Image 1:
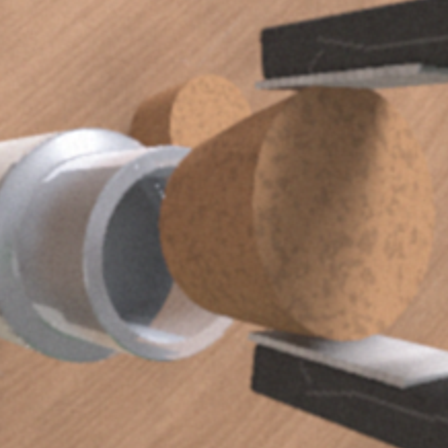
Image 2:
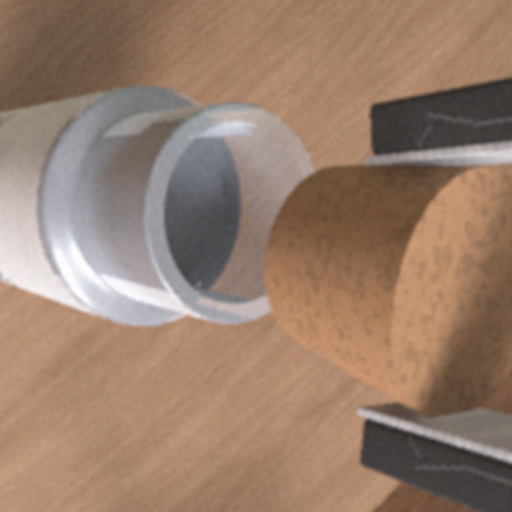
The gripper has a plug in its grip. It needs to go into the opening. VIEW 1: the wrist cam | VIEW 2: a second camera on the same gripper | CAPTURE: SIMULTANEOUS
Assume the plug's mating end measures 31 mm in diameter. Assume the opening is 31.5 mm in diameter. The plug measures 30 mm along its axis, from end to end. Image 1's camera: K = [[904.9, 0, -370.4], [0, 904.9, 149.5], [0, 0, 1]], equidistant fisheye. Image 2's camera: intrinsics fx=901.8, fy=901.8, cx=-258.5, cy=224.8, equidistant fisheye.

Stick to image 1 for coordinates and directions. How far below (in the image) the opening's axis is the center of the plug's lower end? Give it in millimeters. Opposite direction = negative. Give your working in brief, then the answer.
Leading end at x=233, y=225, opening at x=175, y=254
Gap along the axis ≈ 22.6 mm
Pushed straight in, it lands at x=161, y=223
Its miss has a component of 30.3 px up in the image
Scale that way ≈ 5.68 px/mm
Offset = 30.3 / 5.68 = 5.3 mm
So: -5.3

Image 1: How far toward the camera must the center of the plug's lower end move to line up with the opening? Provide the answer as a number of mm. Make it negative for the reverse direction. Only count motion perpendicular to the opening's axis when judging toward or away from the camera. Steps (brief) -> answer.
Image 1: leading end at x=233, y=225, opening at x=175, y=254
Image 2: leading end at x=331, y=256, opening at x=239, y=213
Let g be the gap along the axis, d the offset away from image 1's camera, and s the offset downward in image 1
s ≈ -5.3 mm
In image 1 it looks 9.0 mm out along the axis: 0.54 g + 0.84 d + 0.02 s = 9.0
In image 2 it looks 15.5 mm out along the axis: 0.55 g - 0.83 d + 0.02 s = 15.5
Solving: g = 22.7 mm, d = -3.8 mm
So: -3.8

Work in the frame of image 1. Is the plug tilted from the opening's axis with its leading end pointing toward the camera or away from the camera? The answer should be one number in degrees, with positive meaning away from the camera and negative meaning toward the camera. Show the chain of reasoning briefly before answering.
Leading end at x=233, y=225
20 mm back along its center line: x=307, y=215
If it were straight, that would be at x=313, y=228
The difference has a component of 6.5 px toward the camera
At about 5.11 px/mm, that's 6.5 / 5.11 = 1.3 mm
Its back end leans asin(1.3 / 20) = 4° that way, so its leading end points away from the camera
So: +4

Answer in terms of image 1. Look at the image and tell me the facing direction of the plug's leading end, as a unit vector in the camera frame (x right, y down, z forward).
[0.09, 0.14, 0.99]

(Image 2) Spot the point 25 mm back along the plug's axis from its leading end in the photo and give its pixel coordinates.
x=447, y=289

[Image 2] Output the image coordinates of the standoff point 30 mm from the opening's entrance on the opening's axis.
x=347, y=222

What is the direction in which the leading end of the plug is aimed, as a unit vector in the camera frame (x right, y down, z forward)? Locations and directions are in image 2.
[-0.09, -0.14, 0.99]

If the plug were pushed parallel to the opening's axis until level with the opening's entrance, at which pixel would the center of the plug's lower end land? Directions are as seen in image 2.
x=253, y=245
